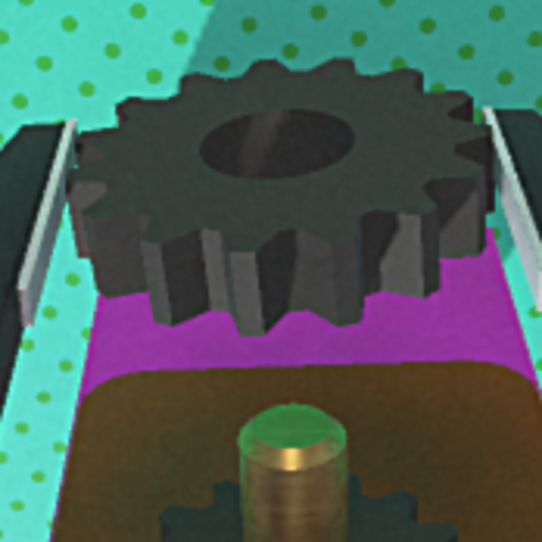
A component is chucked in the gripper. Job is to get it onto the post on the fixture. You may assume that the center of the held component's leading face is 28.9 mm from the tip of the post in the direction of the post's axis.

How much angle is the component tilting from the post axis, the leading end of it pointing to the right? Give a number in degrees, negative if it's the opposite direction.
4
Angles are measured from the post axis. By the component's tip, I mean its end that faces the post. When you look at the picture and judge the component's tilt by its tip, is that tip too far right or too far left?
The tip is too far right.
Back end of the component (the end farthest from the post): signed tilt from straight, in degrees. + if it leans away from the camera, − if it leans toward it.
-3°
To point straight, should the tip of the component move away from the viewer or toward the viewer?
toward
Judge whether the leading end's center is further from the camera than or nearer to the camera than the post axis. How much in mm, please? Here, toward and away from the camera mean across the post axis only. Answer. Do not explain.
nearer, 5 mm
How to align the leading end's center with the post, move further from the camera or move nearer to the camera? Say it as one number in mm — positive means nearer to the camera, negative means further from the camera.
-5
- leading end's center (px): (285, 219)
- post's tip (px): (292, 425)
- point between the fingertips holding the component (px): (280, 129)
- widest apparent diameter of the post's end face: 79 px
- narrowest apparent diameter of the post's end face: 45 px
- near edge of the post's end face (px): (292, 448)
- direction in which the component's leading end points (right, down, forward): [0.08, 0.86, 0.51]
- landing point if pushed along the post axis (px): (292, 448)
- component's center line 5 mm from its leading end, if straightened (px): (283, 175)
